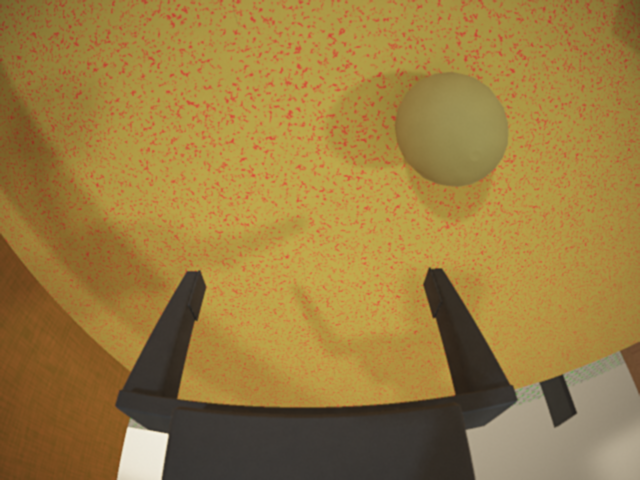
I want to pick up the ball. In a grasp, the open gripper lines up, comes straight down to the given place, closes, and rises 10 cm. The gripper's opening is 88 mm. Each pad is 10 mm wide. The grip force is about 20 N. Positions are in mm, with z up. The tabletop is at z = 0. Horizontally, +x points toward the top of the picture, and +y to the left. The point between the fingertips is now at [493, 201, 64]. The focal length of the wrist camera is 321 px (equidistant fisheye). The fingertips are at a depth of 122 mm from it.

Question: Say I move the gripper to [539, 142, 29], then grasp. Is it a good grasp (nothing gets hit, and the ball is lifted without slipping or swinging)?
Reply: Yes.

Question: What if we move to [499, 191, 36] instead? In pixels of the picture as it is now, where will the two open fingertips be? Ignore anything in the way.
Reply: [236, 222] and [432, 220]

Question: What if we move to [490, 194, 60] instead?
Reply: [225, 277] and [437, 273]

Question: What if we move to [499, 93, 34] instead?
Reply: [451, 218] and [578, 220]

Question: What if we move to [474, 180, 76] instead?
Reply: [258, 332] and [465, 324]

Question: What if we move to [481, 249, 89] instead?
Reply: [100, 338] and [304, 352]

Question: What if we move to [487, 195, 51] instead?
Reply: [226, 266] and [427, 263]
